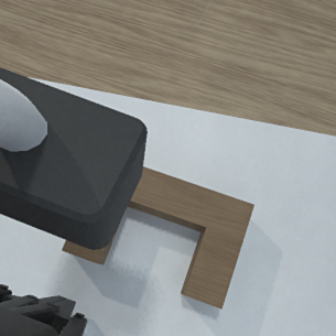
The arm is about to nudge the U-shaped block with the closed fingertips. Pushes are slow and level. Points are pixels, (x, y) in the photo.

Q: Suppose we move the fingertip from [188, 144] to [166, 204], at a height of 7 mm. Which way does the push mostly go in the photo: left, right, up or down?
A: down

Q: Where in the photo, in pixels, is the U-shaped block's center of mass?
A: [162, 221]

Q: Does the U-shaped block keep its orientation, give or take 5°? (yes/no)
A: yes
